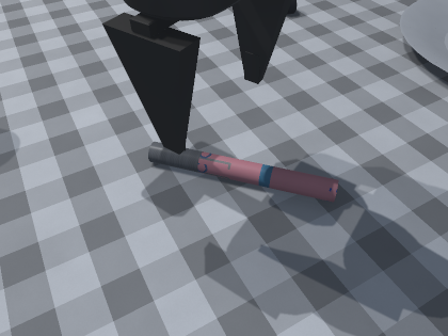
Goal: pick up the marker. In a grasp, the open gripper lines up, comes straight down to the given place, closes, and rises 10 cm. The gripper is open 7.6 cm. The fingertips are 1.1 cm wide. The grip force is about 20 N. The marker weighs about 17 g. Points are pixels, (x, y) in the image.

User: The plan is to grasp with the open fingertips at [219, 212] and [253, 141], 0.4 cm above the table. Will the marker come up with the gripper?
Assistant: Yes
